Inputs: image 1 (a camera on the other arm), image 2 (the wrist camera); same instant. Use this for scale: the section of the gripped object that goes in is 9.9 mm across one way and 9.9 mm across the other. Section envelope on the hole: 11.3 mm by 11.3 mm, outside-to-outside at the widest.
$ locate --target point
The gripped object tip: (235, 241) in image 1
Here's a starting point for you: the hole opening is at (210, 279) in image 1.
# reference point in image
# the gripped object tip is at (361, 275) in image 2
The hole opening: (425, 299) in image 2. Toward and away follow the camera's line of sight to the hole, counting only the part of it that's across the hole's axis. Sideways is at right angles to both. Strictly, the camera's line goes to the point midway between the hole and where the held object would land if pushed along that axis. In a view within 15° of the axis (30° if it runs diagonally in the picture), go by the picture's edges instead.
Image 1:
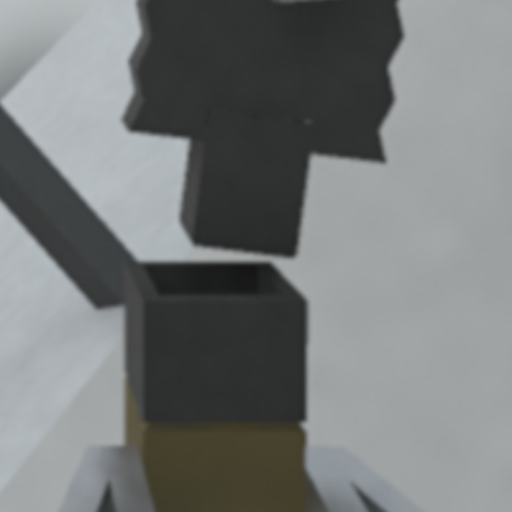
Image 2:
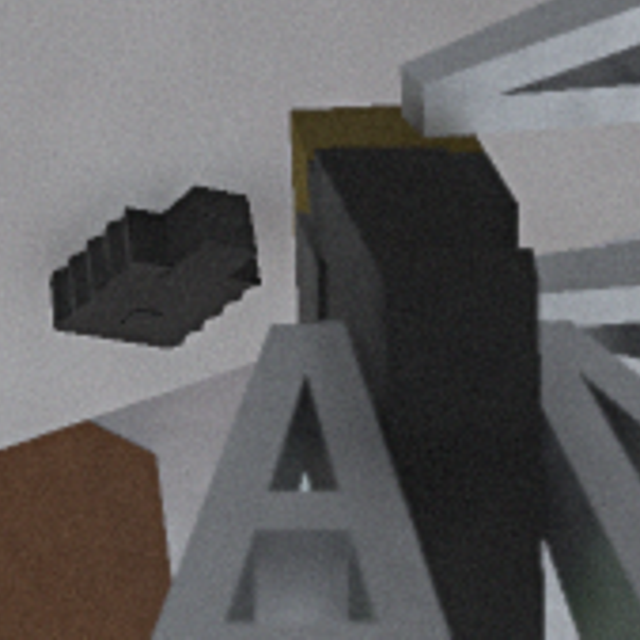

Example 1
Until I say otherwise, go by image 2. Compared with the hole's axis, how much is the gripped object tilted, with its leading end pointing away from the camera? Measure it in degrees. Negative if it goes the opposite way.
6.4
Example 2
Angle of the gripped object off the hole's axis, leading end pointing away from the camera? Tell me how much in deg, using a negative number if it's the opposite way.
6.4
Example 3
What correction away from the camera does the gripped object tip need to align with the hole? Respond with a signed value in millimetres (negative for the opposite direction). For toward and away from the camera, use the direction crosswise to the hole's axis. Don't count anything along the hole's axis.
4.8
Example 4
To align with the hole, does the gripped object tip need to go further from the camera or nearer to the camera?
further
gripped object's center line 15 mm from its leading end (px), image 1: (255, 90)
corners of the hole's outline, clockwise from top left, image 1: (142, 265), (258, 265), (285, 296), (159, 295)
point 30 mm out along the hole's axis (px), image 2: (519, 512)
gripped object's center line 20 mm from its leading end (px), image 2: (409, 369)
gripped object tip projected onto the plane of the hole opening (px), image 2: (356, 261)
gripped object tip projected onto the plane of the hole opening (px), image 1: (234, 266)
